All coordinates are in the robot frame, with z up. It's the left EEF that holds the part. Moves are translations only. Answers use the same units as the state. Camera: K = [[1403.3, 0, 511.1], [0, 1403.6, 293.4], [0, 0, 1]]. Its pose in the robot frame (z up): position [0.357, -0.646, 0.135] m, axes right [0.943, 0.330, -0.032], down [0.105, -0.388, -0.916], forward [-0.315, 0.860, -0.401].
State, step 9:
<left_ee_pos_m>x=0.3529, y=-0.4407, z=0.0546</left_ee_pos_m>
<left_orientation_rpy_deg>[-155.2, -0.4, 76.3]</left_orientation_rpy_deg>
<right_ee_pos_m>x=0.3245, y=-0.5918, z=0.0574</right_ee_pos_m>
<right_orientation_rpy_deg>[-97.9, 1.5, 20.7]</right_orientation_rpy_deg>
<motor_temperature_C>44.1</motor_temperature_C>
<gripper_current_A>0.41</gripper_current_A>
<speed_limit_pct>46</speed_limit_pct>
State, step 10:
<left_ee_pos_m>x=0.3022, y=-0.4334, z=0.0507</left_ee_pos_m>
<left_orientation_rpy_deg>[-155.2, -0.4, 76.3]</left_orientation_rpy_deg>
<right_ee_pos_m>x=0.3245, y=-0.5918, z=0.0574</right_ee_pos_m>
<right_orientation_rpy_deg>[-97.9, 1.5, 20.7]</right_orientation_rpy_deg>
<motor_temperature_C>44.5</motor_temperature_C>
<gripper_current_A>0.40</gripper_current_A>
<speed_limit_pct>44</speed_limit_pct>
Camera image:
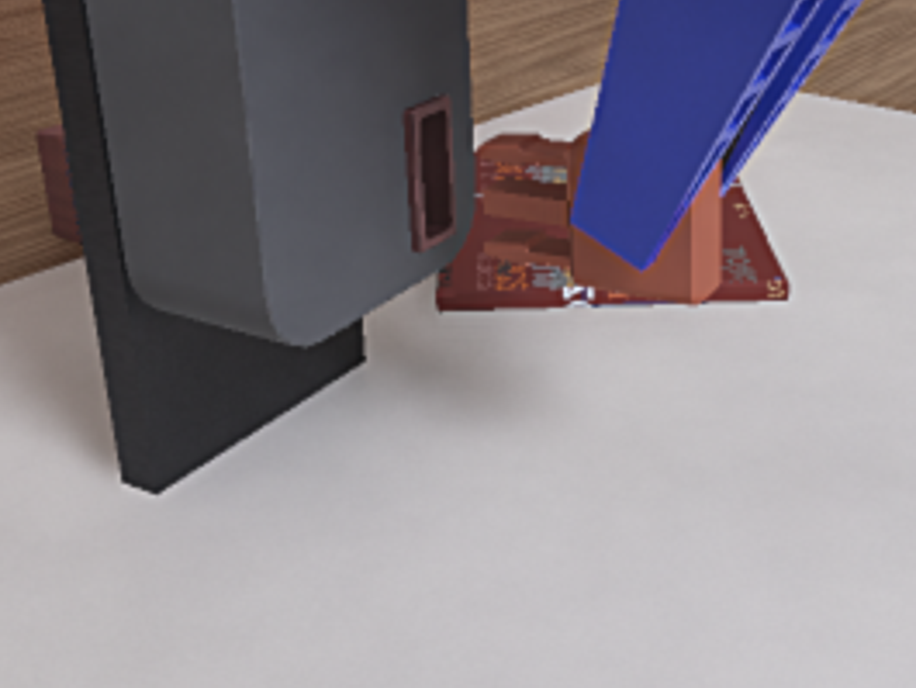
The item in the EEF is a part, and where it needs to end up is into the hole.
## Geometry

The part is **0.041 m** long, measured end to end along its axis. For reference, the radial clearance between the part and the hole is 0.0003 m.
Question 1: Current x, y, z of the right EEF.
x=0.3245, y=-0.5918, z=0.0574
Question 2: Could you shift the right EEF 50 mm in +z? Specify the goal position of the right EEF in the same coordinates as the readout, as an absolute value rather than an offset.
x=0.3245, y=-0.5918, z=0.1074
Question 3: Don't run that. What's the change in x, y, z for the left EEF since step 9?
x=-0.0507, y=0.0073, z=-0.0039
